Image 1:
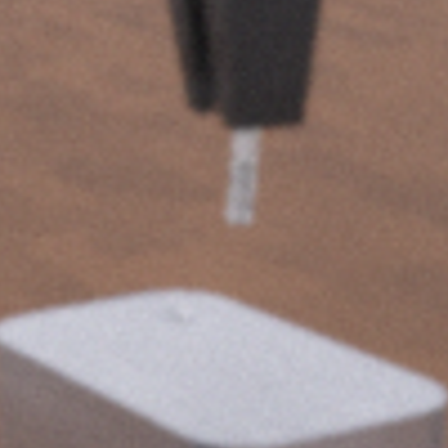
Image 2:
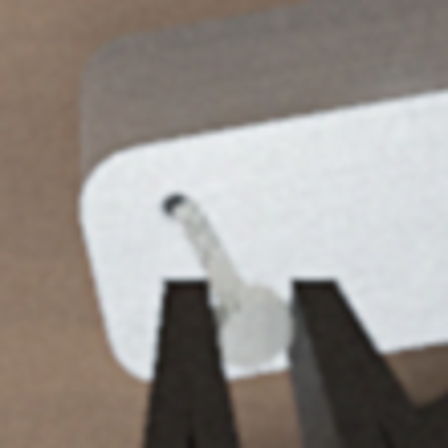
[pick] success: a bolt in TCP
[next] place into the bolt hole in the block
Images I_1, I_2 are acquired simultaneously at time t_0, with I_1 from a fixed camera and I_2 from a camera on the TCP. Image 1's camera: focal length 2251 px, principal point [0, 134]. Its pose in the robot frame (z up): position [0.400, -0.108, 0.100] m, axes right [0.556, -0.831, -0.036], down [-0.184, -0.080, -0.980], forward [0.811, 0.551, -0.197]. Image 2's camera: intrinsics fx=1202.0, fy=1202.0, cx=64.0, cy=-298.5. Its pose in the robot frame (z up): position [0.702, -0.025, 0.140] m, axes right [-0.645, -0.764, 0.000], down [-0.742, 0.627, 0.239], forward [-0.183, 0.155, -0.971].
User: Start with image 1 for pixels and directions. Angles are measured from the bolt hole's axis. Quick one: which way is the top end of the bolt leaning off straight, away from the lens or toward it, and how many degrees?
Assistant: Toward the lens, 14.3°
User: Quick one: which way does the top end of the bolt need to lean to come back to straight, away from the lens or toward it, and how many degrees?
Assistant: Away from the lens, 14.3°
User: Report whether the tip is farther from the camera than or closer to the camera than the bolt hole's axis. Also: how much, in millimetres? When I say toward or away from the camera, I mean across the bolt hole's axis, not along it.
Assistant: Farther, 2.8 mm
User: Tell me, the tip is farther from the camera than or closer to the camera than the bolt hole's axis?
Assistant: Farther
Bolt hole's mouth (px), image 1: [180, 314]
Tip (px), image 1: [239, 219]
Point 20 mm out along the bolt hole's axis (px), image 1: [176, 152]
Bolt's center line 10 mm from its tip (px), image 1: [245, 145]
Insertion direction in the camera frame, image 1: [0.04, 0.98, 0.20]
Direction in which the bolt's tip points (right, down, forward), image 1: [-0.03, 0.90, 0.44]
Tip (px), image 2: [187, 213]
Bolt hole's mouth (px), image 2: [176, 209]
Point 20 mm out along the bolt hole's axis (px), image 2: [195, 346]
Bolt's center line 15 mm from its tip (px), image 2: [248, 320]
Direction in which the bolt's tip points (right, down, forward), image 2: [-0.26, -0.24, 0.94]
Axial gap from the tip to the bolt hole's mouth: 11.1 mm
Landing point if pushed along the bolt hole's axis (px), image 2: [177, 146]
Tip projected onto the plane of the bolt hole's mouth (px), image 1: [240, 307]
